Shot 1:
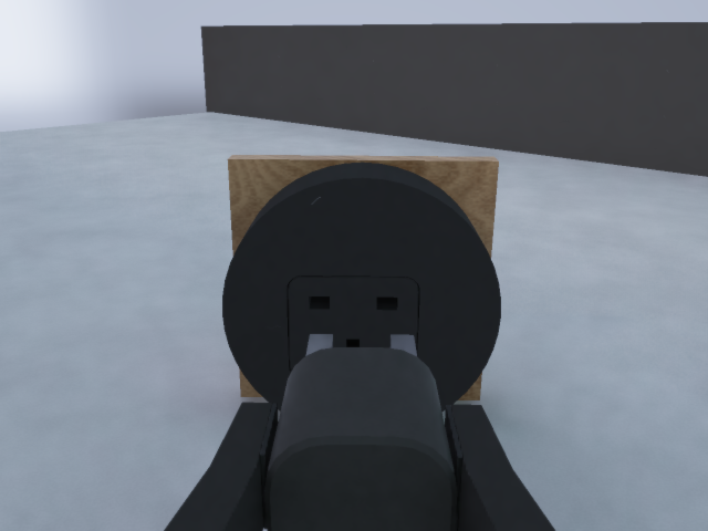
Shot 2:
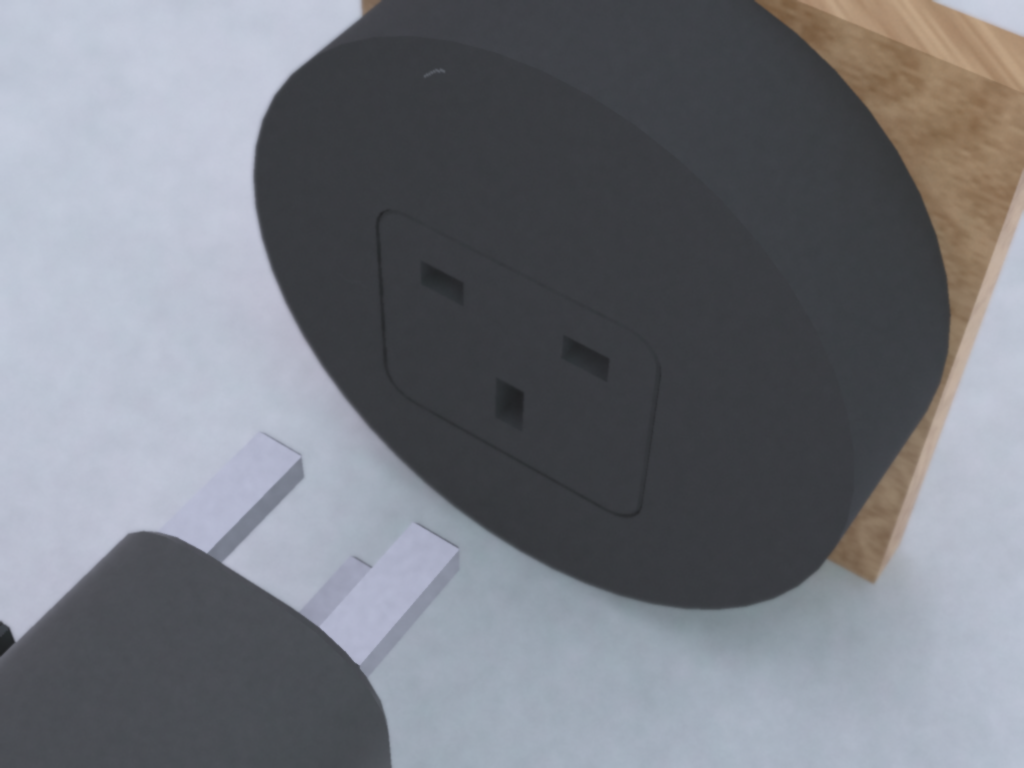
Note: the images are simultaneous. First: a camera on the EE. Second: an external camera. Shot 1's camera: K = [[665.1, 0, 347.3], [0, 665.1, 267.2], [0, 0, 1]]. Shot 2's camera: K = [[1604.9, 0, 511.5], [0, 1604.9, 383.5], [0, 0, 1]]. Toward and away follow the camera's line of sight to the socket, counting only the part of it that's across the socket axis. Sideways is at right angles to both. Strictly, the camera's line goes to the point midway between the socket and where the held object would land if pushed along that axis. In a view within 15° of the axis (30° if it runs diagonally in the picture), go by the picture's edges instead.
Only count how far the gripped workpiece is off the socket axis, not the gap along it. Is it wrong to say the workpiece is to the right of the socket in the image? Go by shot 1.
No
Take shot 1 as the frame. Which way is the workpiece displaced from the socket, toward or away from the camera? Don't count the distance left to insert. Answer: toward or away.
toward
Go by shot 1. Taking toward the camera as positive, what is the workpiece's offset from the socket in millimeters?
3.3 mm
